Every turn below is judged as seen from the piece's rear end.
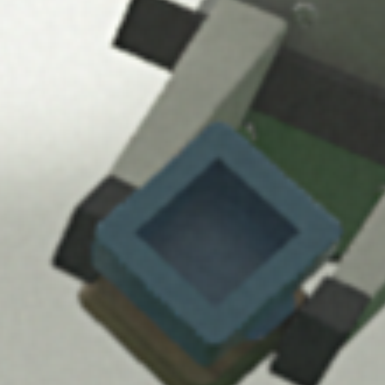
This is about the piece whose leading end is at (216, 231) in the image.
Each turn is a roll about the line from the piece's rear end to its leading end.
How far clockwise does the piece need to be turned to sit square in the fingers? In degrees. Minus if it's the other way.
+17
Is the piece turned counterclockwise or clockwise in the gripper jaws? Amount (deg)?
17° counterclockwise
